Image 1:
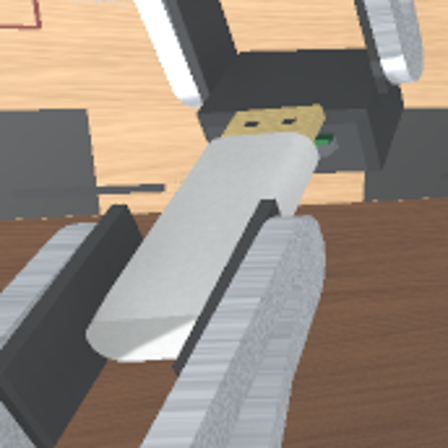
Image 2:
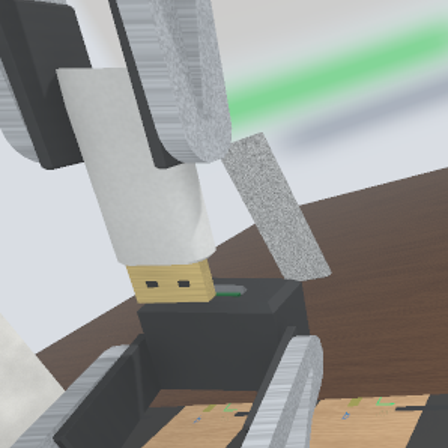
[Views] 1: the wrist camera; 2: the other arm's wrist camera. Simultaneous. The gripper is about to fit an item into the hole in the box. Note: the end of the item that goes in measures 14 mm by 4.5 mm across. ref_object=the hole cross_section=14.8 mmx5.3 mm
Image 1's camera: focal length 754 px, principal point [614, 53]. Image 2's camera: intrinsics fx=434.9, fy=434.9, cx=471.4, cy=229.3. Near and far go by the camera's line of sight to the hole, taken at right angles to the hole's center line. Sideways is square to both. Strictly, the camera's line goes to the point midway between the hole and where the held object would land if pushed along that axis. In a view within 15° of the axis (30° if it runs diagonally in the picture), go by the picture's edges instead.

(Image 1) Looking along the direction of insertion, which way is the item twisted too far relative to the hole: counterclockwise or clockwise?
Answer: counterclockwise

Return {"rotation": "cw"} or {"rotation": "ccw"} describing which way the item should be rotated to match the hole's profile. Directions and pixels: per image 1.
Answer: {"rotation": "cw"}

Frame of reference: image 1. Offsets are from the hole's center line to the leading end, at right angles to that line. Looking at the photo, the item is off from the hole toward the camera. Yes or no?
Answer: Yes

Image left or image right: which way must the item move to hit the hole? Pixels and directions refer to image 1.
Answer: Image right
